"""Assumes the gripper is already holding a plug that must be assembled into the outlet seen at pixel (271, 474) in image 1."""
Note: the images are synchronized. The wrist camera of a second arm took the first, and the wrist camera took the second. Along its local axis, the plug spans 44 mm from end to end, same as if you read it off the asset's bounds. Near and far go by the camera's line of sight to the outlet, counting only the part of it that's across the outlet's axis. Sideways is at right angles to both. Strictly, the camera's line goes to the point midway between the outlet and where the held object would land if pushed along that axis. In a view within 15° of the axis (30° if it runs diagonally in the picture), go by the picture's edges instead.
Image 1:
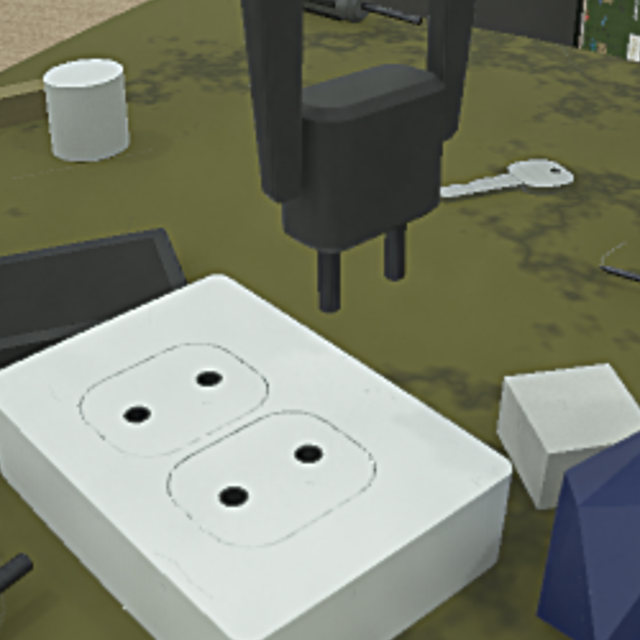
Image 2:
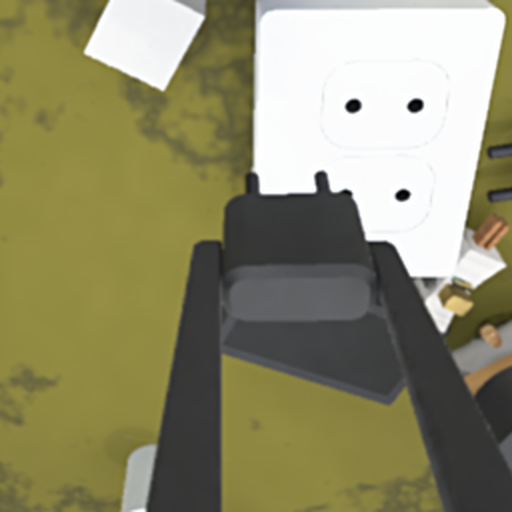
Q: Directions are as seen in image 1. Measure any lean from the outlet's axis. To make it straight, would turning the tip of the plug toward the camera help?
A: No

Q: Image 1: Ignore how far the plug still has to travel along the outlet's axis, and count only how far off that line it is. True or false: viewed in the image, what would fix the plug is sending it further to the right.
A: False

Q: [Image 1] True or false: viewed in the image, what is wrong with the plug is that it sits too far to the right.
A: True

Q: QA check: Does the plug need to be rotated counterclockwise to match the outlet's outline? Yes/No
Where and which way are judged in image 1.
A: No

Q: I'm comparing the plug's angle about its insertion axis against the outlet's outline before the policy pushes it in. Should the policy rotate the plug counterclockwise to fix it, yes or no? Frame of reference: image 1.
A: No.

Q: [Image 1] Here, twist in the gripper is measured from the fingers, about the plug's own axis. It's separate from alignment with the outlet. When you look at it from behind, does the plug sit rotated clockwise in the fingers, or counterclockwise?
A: counterclockwise

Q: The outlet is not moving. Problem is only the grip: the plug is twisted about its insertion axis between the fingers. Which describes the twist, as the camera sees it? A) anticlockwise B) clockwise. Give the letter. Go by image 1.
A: A

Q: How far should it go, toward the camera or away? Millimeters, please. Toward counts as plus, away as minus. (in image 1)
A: +28.0 mm

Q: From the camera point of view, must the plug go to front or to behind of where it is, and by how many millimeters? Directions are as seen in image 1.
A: To front, 28.0 mm

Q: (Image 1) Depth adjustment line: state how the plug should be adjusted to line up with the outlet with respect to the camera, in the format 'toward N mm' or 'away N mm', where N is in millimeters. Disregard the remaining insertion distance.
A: toward 28.0 mm
